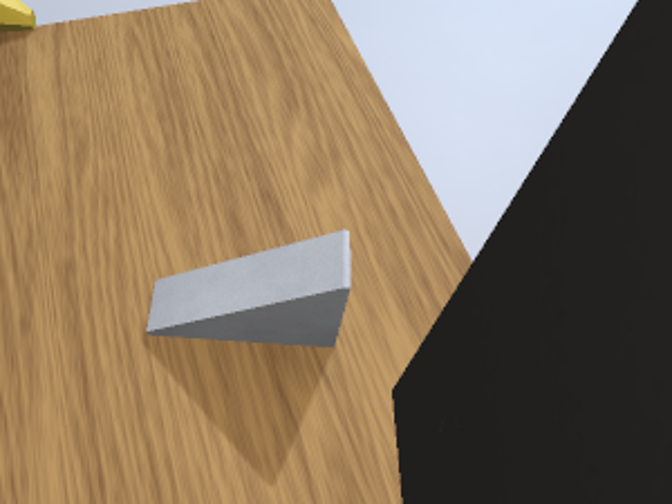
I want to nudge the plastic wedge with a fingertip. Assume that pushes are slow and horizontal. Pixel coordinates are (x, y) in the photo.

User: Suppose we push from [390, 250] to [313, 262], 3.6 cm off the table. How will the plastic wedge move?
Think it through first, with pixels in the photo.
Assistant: In the photo, it goes mostly left.
The center of mass is at [270, 297]. Projected to the push's height, it's at [272, 268].
The push's line passes through the center of mass.
Pushing left, through the center of mass, slides it with almost no turn.
Answer: It slides along with almost no turn.
